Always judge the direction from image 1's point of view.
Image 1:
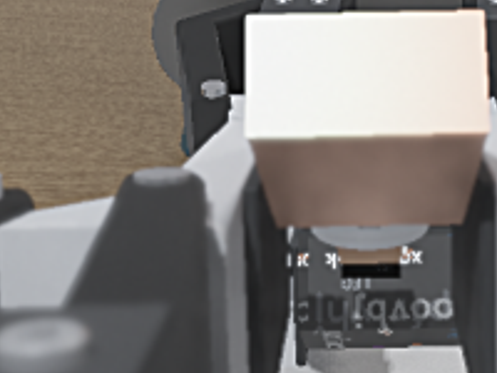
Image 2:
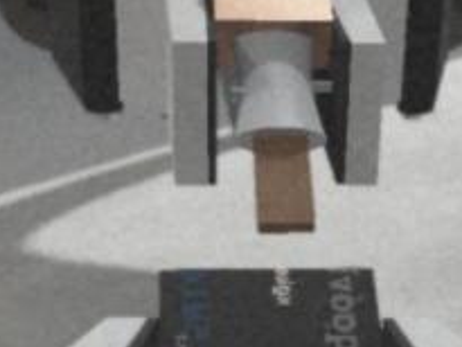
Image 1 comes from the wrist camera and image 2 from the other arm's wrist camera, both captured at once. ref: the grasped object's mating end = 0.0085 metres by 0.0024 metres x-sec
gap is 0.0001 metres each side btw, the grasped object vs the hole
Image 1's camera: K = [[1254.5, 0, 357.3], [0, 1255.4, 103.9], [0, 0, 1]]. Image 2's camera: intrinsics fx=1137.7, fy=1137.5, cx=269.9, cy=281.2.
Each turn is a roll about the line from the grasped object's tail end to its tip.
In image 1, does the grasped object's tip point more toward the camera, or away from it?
away
